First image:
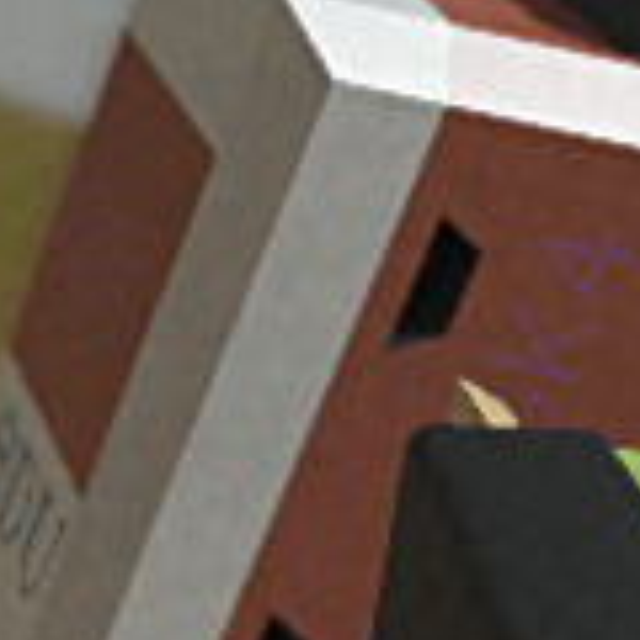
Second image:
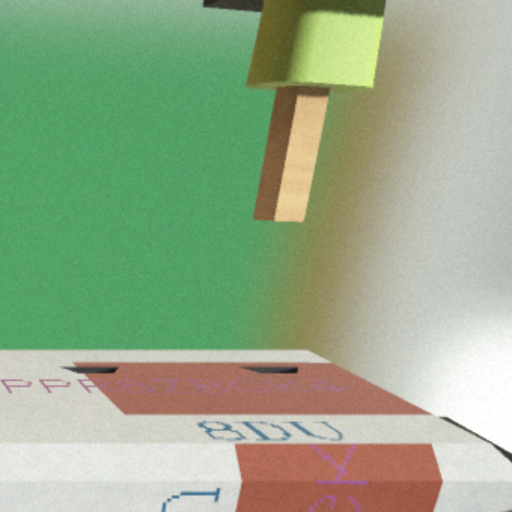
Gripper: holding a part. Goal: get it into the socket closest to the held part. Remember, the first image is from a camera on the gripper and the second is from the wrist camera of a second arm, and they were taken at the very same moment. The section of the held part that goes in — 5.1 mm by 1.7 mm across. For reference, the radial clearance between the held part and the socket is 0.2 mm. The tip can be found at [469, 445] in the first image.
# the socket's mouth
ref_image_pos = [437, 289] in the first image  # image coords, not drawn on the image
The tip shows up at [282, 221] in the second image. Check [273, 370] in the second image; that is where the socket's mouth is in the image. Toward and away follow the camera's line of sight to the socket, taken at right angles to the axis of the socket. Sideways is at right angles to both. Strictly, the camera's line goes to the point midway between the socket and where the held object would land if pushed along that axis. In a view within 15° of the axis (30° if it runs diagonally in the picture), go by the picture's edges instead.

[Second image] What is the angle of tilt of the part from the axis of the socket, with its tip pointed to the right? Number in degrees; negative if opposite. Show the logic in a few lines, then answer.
Tip at [282, 221]
10 mm back along its center line: [304, 105]
If it were straight, that would be at [306, 104]
The difference has a component of 2.2 px to the left
At about 12.79 px/mm, that's 2.2 / 12.79 = 0.2 mm
Its rear end leans asin(0.2 / 10) = 1° that way, so its tip points to the right
Answer: 1

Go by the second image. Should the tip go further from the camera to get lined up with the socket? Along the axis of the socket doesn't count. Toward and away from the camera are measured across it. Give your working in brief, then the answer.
The second image: tip at [282, 221], socket at [273, 370]
The first image: tip at [469, 445], socket at [437, 289]
Let g be the gap along the axis, d the offset away from the second image's camera, and s the offset to the right in the second image
s ≈ -1.9 mm
In the second image it looks 13.6 mm out along the axis: 0.97 g + 0.26 d = 13.6
In the first image it looks 4.7 mm out along the axis: 0.54 g - 0.84 d - 0.09 s = 4.7
Solving: g = 13.2 mm, d = 3.1 mm
Answer: no

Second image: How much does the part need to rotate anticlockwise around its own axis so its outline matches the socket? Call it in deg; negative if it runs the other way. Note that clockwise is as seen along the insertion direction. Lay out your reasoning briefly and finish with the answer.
Across its tip, its midline runs from [259, 220] to [304, 221]
Matched to the socket, that would run from [256, 220] to [308, 221]
So it's rolled about 12° anticlockwise
Answer: -12

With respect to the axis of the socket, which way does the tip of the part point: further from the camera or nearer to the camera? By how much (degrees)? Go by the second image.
6° nearer
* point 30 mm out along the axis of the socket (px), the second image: [351, 15]
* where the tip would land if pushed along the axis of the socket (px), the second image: [253, 359]
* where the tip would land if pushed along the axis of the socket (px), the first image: [342, 272]

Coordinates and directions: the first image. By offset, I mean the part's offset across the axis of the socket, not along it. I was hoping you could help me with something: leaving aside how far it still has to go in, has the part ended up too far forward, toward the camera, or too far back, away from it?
forward

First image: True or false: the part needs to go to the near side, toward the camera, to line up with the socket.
False

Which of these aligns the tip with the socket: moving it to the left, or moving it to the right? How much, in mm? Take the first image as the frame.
2.3 mm right

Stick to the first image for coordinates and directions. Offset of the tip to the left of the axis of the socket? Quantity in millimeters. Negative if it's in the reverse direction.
2.3
